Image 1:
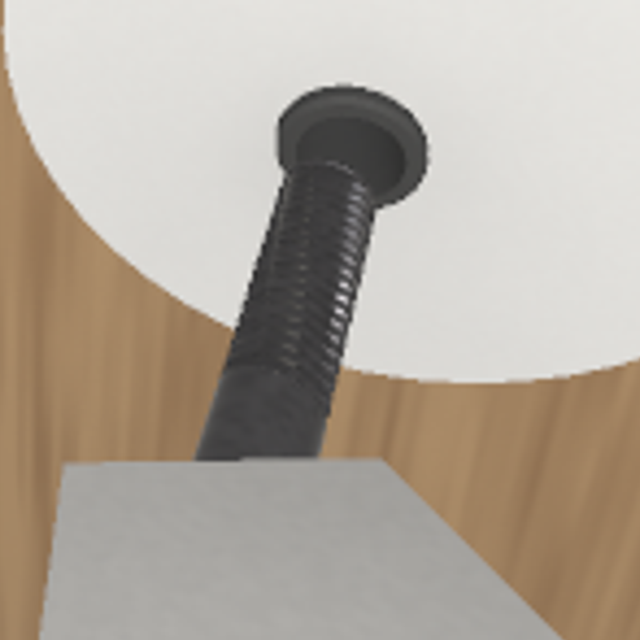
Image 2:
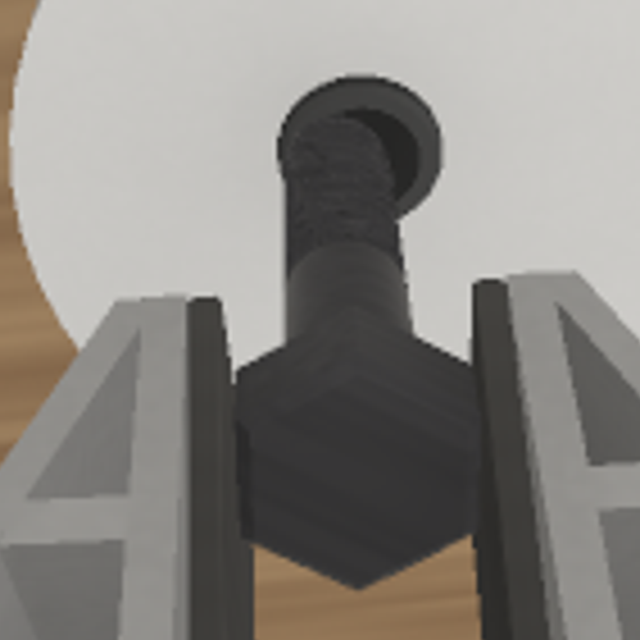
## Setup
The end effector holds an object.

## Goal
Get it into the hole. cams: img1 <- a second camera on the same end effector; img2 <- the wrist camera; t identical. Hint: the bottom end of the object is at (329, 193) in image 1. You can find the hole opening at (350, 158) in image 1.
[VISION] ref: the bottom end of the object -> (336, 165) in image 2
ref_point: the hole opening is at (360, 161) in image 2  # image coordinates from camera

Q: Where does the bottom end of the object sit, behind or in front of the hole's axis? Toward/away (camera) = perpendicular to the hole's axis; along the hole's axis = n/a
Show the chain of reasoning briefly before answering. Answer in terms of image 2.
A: Image 2: leading end at (336, 165), hole at (360, 161)
Image 1: leading end at (329, 193), hole at (350, 158)
Let g be the gap along the axis, d the offset away from image 2's camera, and s the offset to the right in image 2
s ≈ -1.4 mm
In image 2 it looks 0.1 mm out along the axis: 0.5 g + 0.87 d + 0.01 s = 0.1
In image 1 it looks 2.3 mm out along the axis: 0.66 g + 0.1 d - 0.74 s = 2.3
Solving: g = 2.1 mm, d = -1.1 mm
So: in front
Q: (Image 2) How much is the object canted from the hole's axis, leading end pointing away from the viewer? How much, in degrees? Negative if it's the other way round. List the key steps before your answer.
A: If it were straight, the object would be seen about 30° from end-on
It's seen about 21° from end-on
Its back end leans 30 - 21 = 9° toward the viewer, so its leading end points away from the viewer
So: 9
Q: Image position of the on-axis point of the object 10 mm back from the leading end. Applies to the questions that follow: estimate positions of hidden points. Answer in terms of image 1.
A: (298, 308)
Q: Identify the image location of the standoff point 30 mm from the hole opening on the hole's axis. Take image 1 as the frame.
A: (347, 622)
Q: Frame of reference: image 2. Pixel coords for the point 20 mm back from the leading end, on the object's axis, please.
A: (347, 324)
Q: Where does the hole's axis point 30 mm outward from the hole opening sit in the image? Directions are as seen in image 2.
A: (390, 514)
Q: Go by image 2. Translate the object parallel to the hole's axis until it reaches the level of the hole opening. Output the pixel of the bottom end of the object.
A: (335, 146)
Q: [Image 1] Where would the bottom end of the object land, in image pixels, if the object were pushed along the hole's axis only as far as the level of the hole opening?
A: (330, 170)
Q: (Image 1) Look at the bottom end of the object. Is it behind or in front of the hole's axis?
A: behind
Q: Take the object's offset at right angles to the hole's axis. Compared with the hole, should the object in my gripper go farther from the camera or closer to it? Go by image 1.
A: It should go closer to the camera.
